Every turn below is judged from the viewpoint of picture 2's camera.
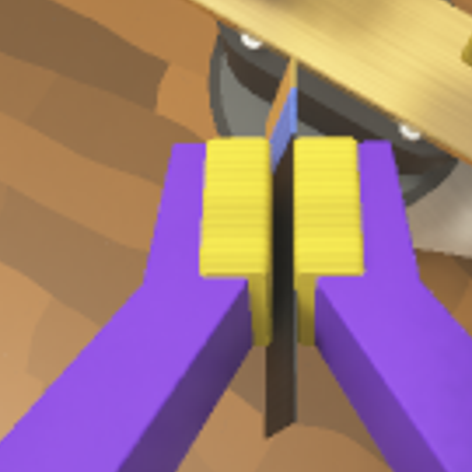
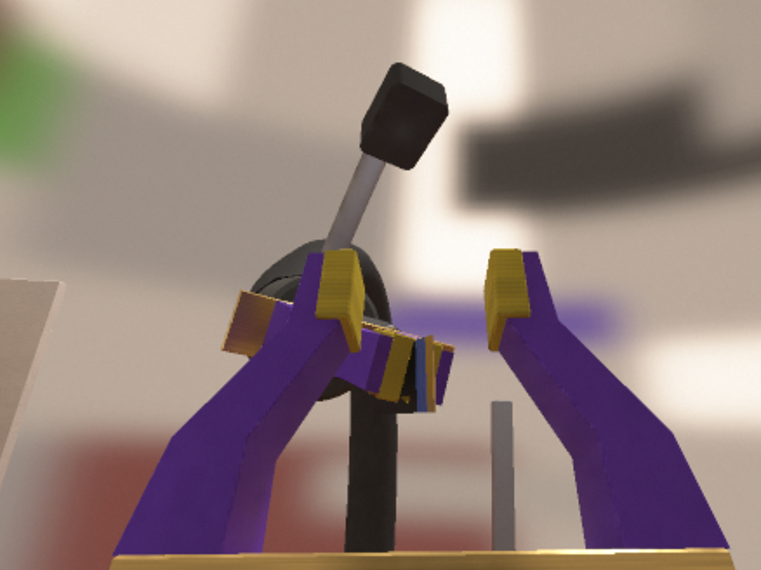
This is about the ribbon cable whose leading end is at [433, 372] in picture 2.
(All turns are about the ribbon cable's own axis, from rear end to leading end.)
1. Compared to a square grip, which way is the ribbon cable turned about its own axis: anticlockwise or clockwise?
Anticlockwise

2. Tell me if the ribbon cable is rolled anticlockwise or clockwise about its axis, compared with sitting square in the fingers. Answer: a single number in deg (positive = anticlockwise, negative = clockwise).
11
